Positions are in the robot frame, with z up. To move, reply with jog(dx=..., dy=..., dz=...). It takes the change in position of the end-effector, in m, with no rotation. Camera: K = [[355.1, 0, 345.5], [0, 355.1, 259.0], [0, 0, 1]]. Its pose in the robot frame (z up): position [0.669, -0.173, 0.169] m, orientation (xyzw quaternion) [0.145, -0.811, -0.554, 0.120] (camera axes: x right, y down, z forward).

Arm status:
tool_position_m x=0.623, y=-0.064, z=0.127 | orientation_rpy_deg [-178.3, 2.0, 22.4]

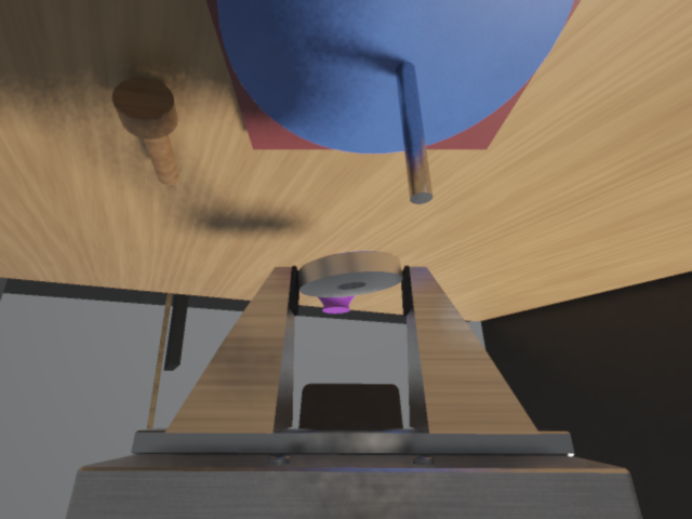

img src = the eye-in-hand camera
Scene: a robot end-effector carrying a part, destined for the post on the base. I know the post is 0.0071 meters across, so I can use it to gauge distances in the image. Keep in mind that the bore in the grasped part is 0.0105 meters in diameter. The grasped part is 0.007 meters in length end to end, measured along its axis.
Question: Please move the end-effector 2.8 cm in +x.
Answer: jog(dx=0.028, dy=0.000, dz=0.000)
